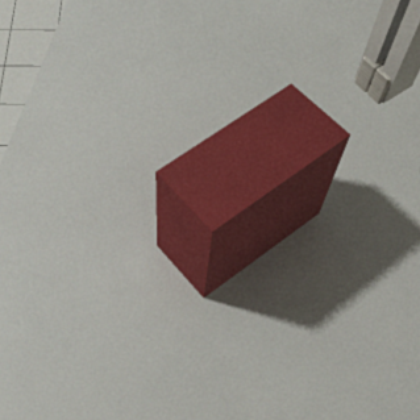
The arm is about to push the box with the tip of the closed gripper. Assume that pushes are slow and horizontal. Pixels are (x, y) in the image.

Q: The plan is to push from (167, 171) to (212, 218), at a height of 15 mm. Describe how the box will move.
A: It slides, and turns counterclockwise by about 20° (seen from above).
